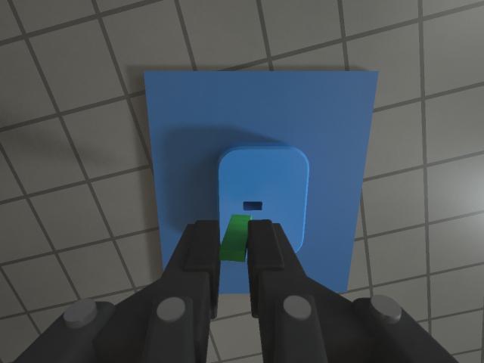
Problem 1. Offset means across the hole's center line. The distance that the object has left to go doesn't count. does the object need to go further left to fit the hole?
no

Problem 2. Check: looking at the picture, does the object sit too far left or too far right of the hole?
Too far left

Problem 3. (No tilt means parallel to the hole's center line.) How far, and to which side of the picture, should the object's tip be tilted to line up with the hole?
8° to the left
